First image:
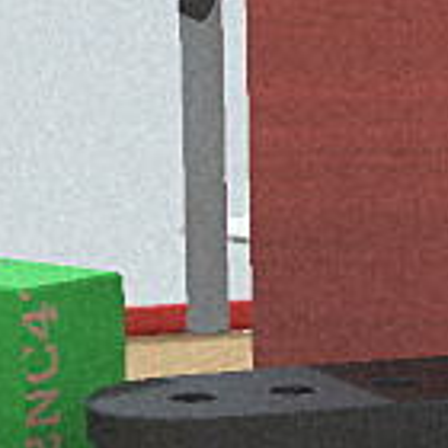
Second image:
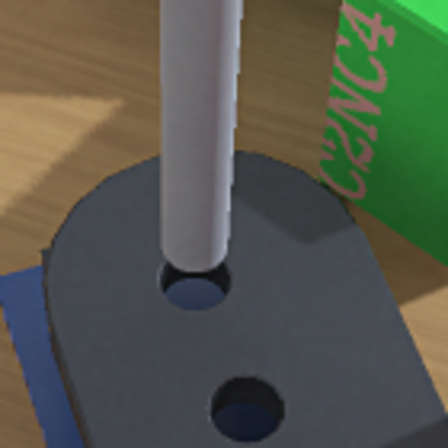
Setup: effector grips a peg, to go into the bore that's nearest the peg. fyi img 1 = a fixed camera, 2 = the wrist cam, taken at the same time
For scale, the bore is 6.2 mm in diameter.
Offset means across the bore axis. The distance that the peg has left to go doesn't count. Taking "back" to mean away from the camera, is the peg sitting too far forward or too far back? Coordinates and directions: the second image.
too far forward
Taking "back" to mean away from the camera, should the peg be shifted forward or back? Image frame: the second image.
back
